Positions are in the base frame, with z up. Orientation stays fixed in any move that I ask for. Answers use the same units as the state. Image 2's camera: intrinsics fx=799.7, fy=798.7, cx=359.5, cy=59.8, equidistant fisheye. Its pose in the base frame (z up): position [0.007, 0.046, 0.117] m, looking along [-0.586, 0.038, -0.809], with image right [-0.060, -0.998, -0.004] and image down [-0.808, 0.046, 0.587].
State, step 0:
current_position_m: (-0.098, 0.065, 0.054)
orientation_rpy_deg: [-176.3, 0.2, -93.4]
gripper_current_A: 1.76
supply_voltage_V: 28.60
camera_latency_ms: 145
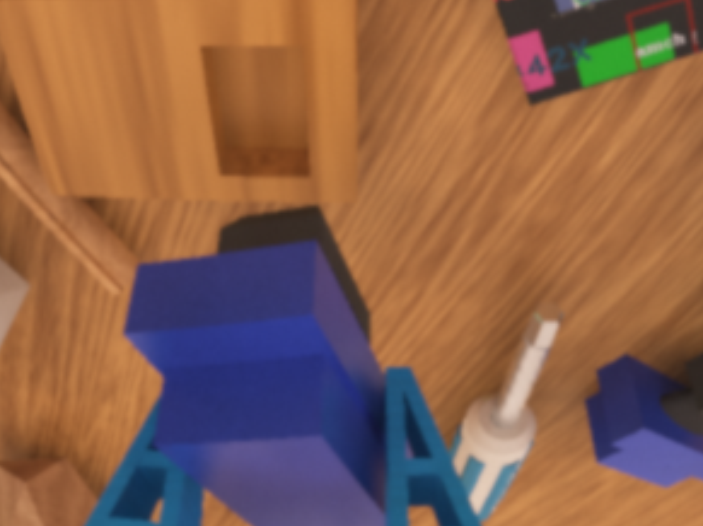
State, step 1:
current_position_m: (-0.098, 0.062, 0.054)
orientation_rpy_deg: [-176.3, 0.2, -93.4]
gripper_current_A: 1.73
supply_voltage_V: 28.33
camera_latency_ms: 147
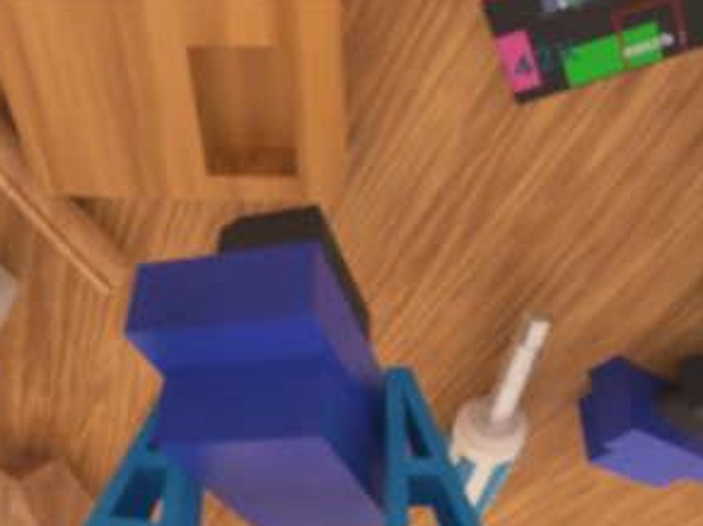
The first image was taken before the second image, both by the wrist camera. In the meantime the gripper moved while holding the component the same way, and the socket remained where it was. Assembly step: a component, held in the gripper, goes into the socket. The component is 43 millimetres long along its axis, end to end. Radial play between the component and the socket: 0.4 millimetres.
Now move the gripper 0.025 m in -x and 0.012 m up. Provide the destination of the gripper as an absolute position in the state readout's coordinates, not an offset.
(-0.123, 0.062, 0.066)
